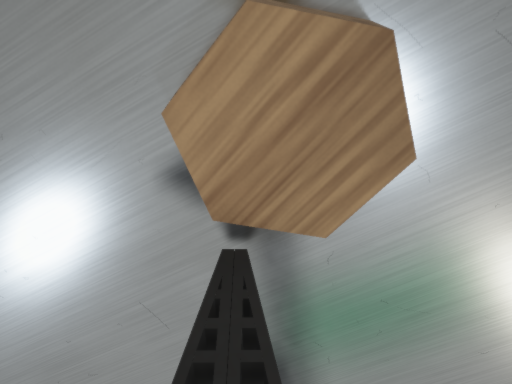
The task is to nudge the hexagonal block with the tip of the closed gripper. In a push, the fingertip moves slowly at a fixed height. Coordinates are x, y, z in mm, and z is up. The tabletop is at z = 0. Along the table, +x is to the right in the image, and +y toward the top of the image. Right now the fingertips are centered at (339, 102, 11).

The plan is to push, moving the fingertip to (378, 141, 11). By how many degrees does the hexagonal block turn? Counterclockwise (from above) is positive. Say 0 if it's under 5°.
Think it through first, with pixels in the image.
The push goes from (235, 260) to (360, 162).
In the image, it goes mostly right.
The center of mass is at (289, 123).
The push's line passes below the center of mass.
Pushing right, below the center of mass, turns it counterclockwise.
Answer: 37
